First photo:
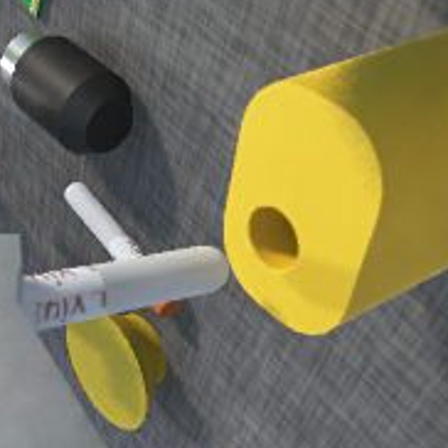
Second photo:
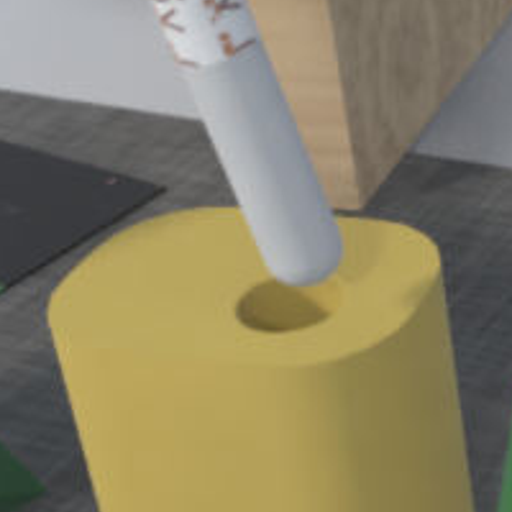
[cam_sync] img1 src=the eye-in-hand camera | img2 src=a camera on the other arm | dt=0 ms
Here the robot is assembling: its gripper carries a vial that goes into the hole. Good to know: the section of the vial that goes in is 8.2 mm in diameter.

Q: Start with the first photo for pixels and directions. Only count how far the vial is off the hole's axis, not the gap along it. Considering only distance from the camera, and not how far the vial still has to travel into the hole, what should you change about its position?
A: Move it closer to the camera
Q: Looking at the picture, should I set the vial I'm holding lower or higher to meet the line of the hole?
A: higher
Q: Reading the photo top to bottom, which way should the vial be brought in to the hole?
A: Toward the top
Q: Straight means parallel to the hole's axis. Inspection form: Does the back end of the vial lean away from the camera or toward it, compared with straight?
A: The back end leans 6° toward the camera.
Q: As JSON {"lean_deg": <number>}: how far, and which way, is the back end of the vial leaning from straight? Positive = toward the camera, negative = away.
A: {"lean_deg": 6}
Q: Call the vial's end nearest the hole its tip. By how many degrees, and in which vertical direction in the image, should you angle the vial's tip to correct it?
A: 9° up
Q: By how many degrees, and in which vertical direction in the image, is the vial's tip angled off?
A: 9° down
